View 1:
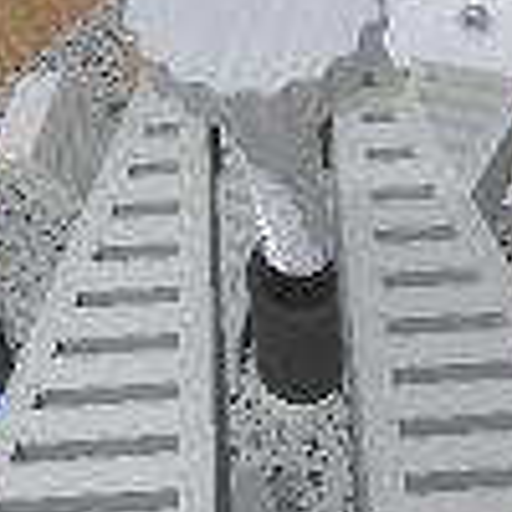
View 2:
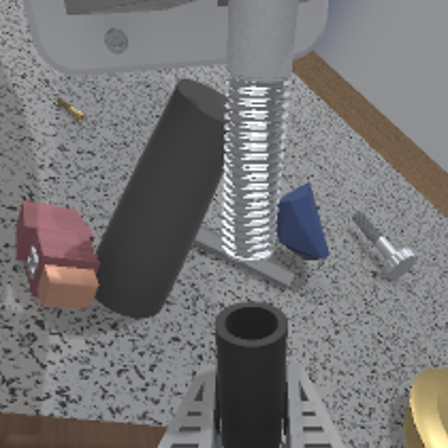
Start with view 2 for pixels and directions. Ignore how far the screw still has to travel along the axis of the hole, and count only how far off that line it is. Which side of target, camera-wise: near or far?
Far.
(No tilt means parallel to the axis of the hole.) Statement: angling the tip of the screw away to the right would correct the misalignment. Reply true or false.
true
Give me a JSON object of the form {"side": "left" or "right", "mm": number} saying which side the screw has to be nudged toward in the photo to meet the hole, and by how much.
{"side": "right", "mm": 0.7}
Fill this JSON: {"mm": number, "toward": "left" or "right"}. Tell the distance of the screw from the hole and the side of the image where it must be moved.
{"mm": 0.7, "toward": "right"}
